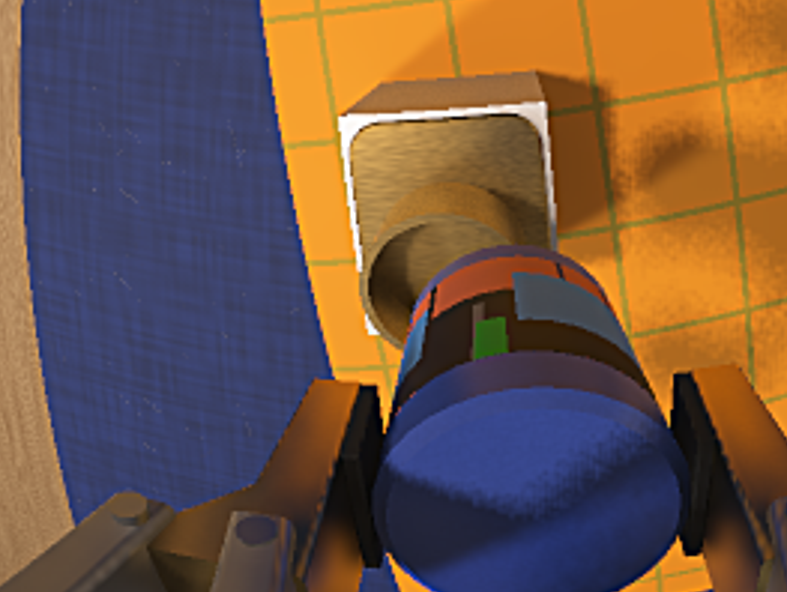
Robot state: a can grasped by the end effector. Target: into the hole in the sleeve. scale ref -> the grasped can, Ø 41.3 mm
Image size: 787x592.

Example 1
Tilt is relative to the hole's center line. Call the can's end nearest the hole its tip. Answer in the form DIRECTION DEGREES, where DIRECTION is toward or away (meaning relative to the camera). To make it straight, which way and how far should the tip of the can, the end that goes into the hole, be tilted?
toward 2

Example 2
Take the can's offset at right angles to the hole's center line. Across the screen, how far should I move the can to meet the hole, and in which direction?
17 mm to the left

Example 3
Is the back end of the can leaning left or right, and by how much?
Right, 2°

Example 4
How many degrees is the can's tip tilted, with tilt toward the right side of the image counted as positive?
-2°

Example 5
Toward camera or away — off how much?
22 mm toward the camera.

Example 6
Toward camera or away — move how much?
22 mm away from the camera.

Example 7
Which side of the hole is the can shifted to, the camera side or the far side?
The camera side, 22 mm.
